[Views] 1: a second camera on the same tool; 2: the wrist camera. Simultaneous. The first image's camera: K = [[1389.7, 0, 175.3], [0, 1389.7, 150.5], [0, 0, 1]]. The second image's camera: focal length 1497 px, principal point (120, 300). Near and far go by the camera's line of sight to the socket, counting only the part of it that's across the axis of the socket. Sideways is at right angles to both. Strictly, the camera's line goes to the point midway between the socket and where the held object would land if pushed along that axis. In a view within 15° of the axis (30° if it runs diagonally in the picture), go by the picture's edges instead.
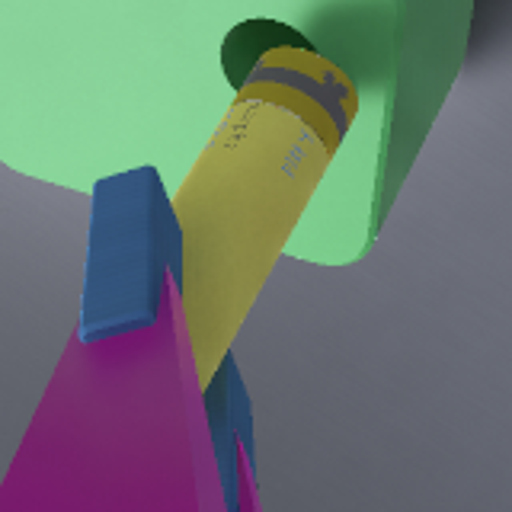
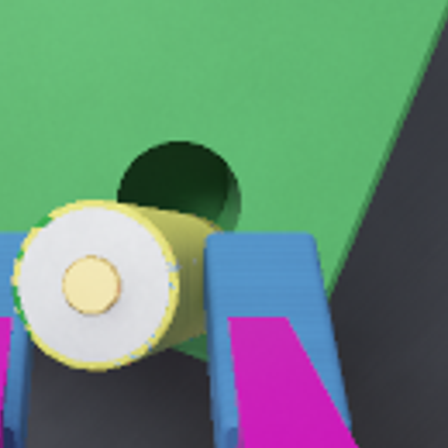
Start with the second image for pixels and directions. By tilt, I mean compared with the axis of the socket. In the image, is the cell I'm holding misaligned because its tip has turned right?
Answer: Yes
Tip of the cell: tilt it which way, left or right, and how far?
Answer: 11° to the left
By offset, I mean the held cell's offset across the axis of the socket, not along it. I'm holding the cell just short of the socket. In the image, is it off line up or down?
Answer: down
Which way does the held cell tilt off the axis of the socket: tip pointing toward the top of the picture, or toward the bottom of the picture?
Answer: down
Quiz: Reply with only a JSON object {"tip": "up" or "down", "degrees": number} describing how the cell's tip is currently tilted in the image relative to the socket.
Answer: {"tip": "down", "degrees": 8}
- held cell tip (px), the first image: (308, 86)
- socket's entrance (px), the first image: (271, 66)
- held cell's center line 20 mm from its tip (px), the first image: (240, 201)
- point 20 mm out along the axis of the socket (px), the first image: (213, 152)
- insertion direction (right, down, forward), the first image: [0.41, -0.57, 0.71]
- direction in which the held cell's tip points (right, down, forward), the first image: [0.45, -0.71, 0.53]
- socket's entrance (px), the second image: (178, 203)
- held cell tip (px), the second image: (182, 276)
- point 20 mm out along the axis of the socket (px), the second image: (186, 224)
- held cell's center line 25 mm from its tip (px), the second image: (145, 279)
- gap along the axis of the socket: 6 mm
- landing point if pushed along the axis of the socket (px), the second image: (180, 268)
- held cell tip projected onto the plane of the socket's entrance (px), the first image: (324, 61)
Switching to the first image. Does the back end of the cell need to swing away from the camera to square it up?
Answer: No
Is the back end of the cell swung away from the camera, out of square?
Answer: Yes
